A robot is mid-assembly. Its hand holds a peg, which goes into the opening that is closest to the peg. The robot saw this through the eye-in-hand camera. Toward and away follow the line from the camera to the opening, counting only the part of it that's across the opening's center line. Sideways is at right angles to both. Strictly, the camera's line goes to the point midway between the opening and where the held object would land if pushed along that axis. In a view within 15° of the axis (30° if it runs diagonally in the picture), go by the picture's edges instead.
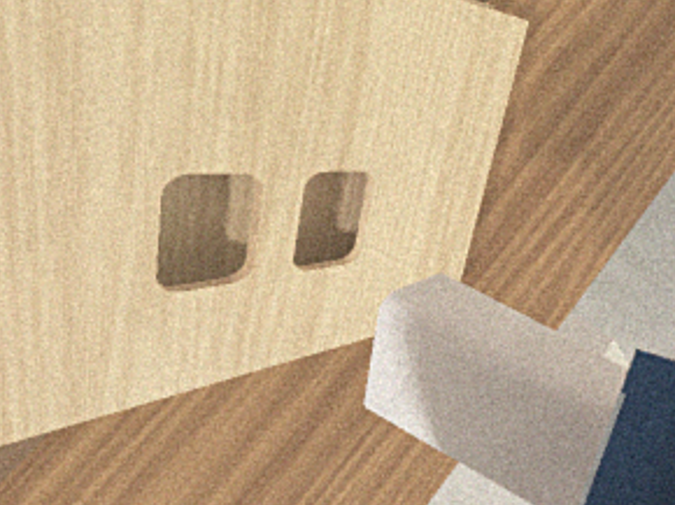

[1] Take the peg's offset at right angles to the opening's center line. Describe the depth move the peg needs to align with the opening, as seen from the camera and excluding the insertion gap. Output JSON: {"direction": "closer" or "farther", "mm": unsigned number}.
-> {"direction": "farther", "mm": 5.7}
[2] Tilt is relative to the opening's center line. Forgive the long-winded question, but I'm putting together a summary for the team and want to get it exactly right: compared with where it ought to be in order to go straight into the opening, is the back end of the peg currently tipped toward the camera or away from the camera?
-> Away
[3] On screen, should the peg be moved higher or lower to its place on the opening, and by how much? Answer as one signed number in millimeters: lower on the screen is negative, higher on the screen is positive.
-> -4.1 mm
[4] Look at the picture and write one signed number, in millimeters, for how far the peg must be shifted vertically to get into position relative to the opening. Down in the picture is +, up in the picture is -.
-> +4.1 mm
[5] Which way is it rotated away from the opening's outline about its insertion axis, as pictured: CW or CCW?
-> CCW
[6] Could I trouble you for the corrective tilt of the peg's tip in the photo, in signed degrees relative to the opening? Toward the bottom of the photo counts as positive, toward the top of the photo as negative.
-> -6°
